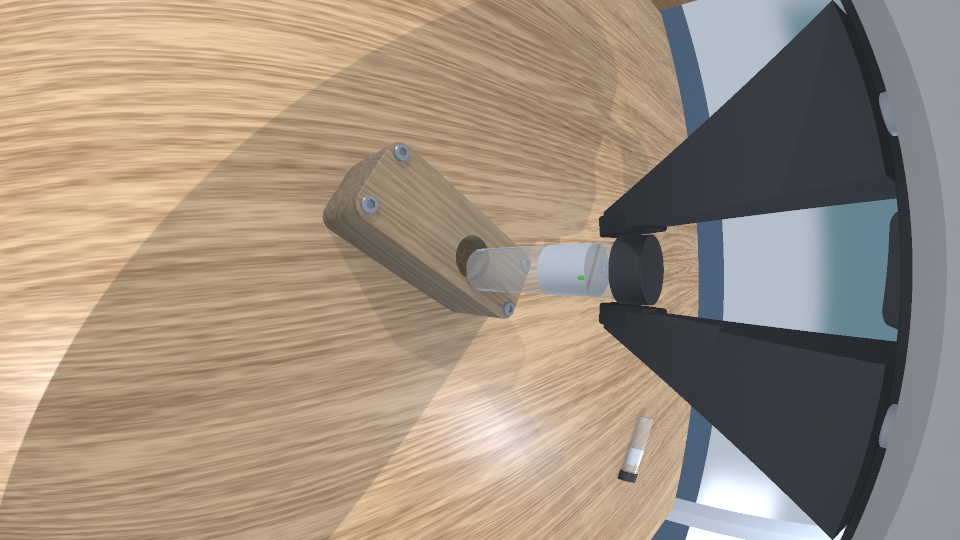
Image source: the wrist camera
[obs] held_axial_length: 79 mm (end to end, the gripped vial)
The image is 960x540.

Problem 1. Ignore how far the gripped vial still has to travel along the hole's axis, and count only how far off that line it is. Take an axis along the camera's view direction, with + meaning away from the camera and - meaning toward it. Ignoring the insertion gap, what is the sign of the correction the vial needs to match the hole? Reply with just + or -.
-
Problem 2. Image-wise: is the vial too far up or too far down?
Too far down
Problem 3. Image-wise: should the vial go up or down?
Up
